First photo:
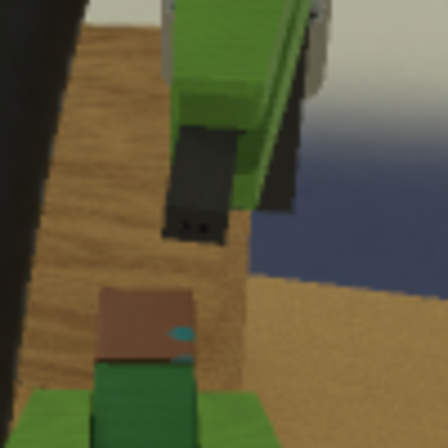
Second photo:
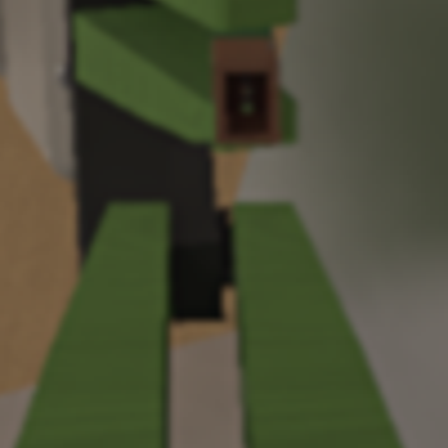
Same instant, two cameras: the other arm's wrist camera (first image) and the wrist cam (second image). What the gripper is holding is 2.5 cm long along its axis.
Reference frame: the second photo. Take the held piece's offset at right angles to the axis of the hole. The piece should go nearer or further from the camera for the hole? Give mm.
Nearer, 5 mm.
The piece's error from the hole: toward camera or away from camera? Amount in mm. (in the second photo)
Away from camera, 5 mm.
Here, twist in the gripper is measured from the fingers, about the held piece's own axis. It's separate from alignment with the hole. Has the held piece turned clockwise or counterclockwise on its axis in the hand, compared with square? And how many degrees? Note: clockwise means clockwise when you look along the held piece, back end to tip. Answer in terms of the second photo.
3° counterclockwise
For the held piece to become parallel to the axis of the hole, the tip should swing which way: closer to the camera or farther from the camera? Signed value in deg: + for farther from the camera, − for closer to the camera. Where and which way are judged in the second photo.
6
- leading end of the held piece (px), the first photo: [194, 227]
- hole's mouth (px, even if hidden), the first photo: [145, 315]
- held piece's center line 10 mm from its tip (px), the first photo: [202, 175]
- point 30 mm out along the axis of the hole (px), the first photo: [147, 156]
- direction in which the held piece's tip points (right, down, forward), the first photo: [-0.16, 0.62, -0.77]
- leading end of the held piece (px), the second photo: [194, 169]
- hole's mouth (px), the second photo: [247, 103]
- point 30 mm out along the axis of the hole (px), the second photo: [257, 193]
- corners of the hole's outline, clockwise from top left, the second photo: [224, 71], [269, 70], [270, 135], [225, 136]
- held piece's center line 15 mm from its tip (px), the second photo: [195, 233]
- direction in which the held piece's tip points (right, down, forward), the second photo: [0.05, -0.37, 0.93]
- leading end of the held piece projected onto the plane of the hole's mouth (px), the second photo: [194, 148]
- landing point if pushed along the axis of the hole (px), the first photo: [196, 271]
